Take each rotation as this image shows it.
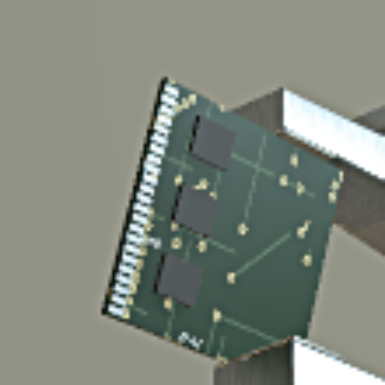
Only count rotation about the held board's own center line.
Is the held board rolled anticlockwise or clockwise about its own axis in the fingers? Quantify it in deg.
Clockwise, 19°
